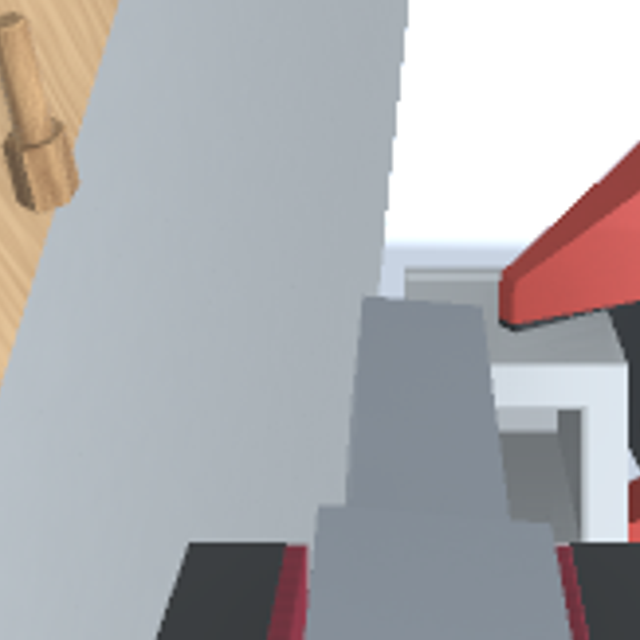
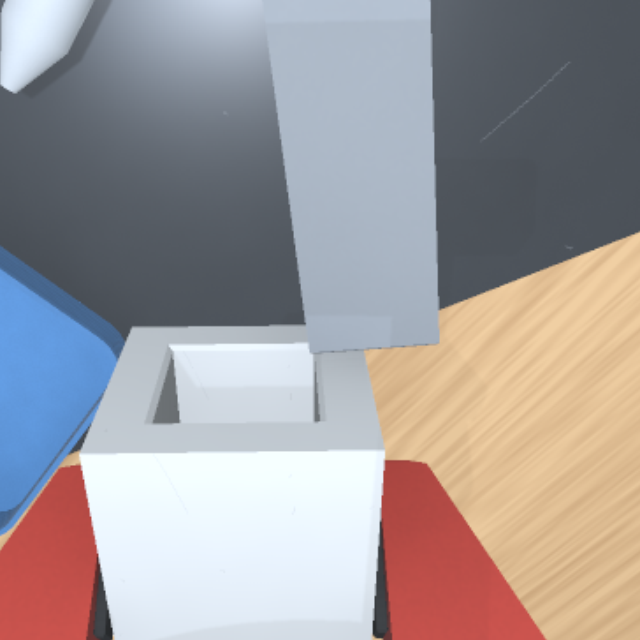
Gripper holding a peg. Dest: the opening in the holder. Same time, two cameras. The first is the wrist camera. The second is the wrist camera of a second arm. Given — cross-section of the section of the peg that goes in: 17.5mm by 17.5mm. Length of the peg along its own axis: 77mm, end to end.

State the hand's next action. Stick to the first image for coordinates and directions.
Swing the peg's back end 7° nearer to the camera, pivoting on its leading end. Turn it 6° anticlockwise, as seen from its back end. Move the peg 13 mm to the right and 20 mm further from the camera. Then guide it straight in.
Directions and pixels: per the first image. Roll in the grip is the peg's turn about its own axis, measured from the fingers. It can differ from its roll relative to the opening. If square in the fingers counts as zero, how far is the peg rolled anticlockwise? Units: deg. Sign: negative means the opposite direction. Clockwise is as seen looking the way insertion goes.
-6
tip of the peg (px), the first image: [416, 355]
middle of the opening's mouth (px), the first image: [514, 477]
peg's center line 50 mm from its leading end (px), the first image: [421, 591]
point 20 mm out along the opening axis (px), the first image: [523, 551]
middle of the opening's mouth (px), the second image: [239, 379]
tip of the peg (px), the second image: [373, 322]
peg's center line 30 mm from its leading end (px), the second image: [356, 100]
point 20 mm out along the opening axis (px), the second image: [232, 225]
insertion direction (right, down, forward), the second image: [0.01, 0.85, 0.53]
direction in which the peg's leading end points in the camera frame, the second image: [0.13, 0.83, 0.54]
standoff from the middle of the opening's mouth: 1 mm
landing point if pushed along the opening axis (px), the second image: [373, 331]
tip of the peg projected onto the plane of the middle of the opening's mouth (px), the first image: [416, 351]
